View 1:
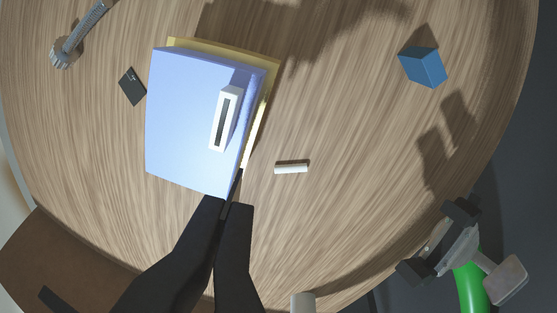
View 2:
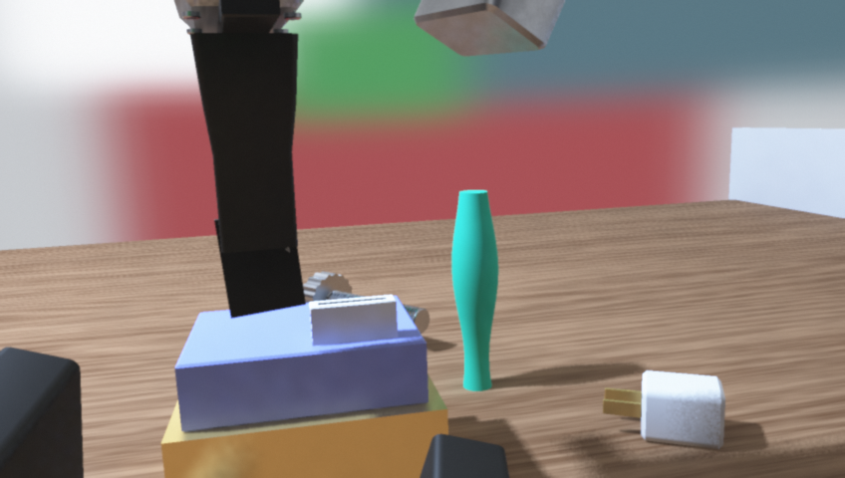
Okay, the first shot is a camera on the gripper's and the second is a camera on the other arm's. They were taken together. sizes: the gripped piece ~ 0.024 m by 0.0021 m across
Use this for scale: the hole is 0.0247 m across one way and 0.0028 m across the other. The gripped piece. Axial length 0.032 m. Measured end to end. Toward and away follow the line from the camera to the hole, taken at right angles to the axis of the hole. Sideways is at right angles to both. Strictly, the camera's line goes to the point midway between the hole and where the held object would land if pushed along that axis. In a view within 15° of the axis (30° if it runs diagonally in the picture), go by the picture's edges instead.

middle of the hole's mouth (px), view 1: [221, 123]
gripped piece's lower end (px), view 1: [239, 185]
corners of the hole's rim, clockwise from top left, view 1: [224, 97], [230, 99], [219, 147], [213, 145]
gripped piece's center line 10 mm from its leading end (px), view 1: [234, 199]
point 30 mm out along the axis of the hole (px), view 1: [196, 155]
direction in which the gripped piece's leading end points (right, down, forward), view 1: [0.10, -0.53, 0.84]
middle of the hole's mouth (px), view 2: [352, 301]
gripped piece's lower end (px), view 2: [268, 310]
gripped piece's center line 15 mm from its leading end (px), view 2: [261, 266]
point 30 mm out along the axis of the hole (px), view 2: [348, 218]
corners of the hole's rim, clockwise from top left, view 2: [317, 303], [386, 297], [387, 299], [317, 305]
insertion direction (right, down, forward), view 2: [0.04, 0.98, 0.18]
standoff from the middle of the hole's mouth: 4 mm
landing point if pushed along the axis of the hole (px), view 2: [269, 321]
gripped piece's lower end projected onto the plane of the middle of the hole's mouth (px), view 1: [240, 181]
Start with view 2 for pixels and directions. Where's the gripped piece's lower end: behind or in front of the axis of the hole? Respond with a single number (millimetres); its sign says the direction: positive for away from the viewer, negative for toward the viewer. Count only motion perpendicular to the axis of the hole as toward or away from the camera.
-17
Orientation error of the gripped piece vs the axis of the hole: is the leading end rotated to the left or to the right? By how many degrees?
4 degrees right
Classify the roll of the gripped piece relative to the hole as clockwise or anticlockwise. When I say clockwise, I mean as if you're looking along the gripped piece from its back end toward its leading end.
anticlockwise
